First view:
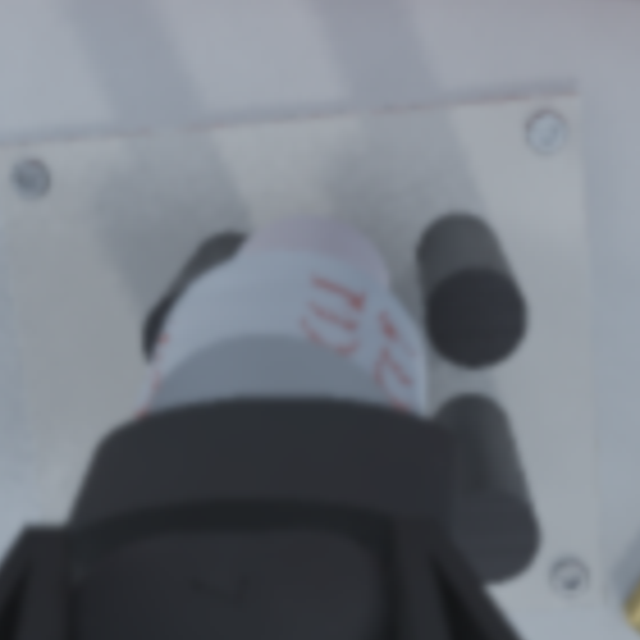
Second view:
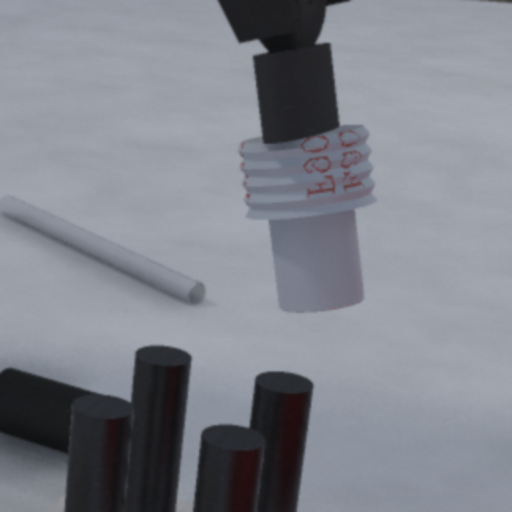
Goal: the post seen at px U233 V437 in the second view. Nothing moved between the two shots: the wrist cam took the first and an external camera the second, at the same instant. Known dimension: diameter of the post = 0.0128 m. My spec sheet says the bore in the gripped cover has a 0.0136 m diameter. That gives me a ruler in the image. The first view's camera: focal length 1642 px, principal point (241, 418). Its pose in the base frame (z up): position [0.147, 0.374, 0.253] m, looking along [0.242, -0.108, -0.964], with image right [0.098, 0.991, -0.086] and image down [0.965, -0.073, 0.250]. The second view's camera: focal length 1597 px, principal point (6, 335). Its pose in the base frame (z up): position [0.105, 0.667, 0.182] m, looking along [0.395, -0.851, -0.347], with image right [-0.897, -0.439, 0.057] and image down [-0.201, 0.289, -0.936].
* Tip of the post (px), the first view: (476, 318)
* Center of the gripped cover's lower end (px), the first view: (309, 287)
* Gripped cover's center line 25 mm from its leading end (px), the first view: (284, 401)
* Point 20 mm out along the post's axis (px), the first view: (485, 353)
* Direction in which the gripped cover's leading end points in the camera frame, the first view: [0.13, -0.50, 0.86]
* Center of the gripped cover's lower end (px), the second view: (321, 303)
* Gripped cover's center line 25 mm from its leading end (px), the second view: (307, 180)
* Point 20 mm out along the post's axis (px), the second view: (244, 343)
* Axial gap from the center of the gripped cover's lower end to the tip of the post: 24.9 mm
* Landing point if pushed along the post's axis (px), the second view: (306, 417)
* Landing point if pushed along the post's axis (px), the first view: (319, 251)
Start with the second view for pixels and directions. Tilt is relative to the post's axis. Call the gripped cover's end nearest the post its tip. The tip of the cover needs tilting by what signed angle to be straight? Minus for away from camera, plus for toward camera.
-8°
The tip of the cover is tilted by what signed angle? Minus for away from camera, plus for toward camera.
+8°
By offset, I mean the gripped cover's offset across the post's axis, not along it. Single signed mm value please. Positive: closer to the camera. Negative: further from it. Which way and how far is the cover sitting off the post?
-15.2
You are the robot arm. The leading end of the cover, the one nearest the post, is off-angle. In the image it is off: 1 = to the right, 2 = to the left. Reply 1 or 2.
1
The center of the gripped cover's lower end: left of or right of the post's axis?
Right
